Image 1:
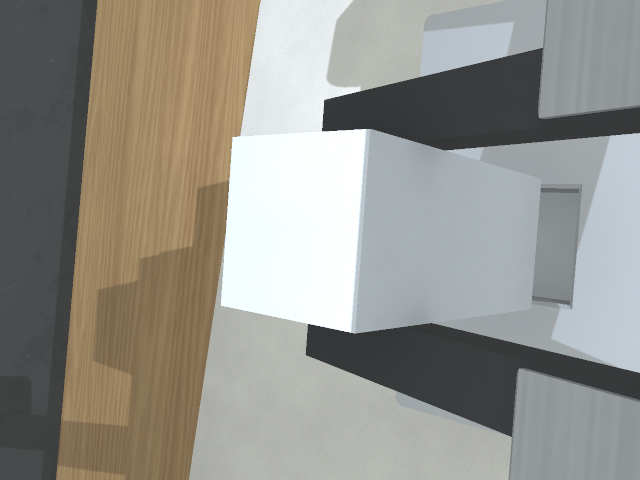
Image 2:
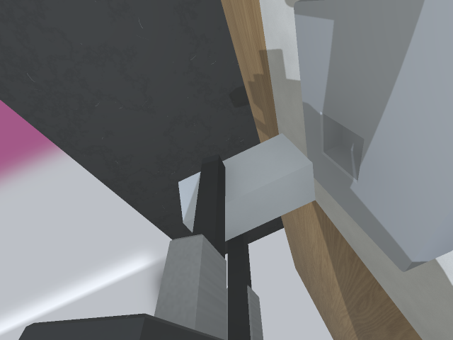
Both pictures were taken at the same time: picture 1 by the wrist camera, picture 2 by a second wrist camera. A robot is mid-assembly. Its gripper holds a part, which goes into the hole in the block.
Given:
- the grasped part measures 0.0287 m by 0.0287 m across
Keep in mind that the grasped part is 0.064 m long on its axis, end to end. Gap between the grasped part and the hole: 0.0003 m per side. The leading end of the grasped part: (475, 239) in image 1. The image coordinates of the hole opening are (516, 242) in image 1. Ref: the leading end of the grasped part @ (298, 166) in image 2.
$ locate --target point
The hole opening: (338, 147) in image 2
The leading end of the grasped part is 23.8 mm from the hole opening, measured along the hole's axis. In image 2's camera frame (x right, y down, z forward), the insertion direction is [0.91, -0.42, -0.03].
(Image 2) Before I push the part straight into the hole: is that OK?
Yes. It's lined up and straight, so slide it straight in.
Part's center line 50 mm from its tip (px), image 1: (344, 230)
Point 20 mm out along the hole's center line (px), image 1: (482, 239)
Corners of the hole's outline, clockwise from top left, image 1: (469, 186), (577, 188), (568, 305), (461, 291)
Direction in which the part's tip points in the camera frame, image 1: [0.65, 0.03, 0.76]
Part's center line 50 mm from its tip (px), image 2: (216, 204)
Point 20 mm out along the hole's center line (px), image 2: (304, 163)
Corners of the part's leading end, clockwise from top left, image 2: (282, 133), (312, 162), (315, 200), (288, 168)
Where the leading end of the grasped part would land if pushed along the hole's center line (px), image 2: (338, 147)
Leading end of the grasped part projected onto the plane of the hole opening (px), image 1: (516, 243)

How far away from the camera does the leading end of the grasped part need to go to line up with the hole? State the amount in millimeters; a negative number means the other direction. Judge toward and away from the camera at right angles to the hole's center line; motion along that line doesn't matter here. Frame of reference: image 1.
0.1
